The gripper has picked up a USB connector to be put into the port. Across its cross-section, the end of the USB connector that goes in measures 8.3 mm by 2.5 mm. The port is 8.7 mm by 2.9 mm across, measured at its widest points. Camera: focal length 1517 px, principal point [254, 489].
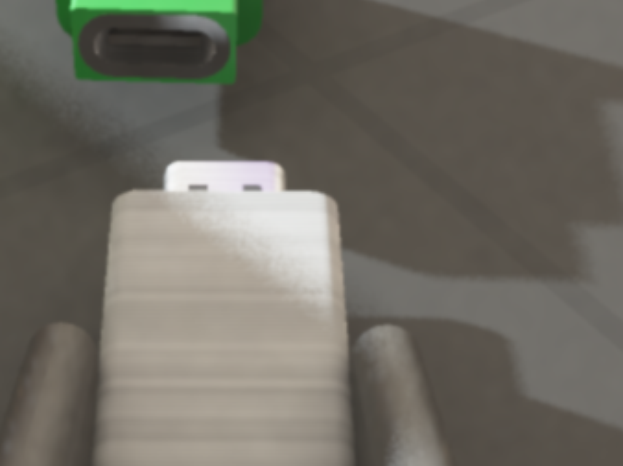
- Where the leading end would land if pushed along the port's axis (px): [226, 85]
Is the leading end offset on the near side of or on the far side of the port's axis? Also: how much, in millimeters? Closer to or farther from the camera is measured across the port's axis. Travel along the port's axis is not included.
Far side, 2.9 mm
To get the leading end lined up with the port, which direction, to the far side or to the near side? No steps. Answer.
Near side
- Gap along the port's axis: 10.6 mm
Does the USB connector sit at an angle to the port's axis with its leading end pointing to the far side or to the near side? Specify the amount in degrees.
Far side, 1°
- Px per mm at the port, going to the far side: 12.1
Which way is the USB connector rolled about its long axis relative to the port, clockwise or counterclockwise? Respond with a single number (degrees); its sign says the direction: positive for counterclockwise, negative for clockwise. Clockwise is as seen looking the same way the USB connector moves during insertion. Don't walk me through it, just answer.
1
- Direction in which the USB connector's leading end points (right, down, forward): [-0.01, -0.74, 0.67]
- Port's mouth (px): [154, 46]
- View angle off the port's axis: 33°
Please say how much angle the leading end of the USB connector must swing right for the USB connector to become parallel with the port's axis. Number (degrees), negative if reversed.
0
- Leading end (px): [225, 174]
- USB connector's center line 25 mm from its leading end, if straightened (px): [220, 440]
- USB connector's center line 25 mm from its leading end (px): [223, 433]
